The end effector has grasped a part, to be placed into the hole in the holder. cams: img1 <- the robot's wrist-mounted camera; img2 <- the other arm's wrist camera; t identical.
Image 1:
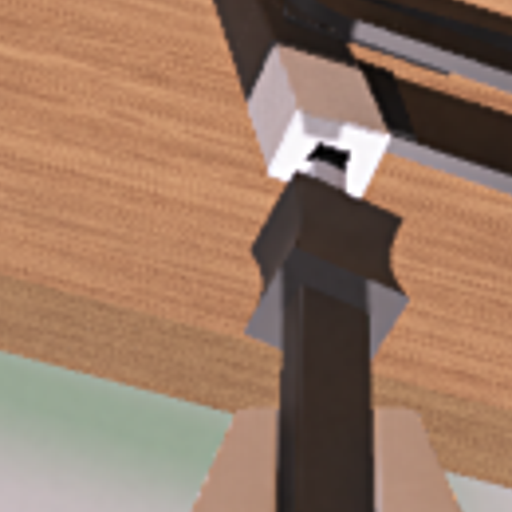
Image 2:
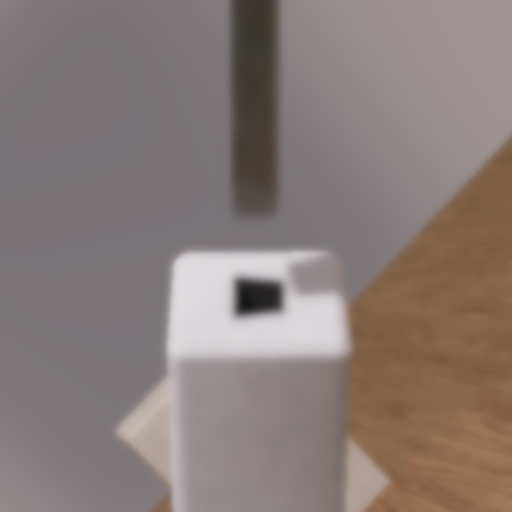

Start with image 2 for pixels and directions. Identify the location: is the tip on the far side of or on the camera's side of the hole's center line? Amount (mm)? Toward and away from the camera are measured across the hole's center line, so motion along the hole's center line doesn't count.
1 mm to the far side
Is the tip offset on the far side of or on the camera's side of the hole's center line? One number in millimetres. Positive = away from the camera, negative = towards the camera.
1
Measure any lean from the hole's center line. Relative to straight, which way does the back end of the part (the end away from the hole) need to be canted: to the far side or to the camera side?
Camera side
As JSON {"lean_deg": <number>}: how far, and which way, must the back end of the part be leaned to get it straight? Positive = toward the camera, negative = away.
{"lean_deg": 12.6}
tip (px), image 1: (325, 171)
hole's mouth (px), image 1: (330, 156)
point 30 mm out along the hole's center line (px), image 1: (396, 330)
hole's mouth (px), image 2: (258, 296)
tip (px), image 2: (257, 216)
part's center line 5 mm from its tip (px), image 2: (256, 104)
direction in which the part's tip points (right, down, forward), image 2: [0.02, 0.91, 0.42]
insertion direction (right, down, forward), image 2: [0.02, 0.80, 0.61]
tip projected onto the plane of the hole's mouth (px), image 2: (257, 285)
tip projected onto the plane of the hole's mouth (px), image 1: (319, 154)
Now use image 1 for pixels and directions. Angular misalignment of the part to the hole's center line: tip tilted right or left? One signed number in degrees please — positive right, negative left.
9.5
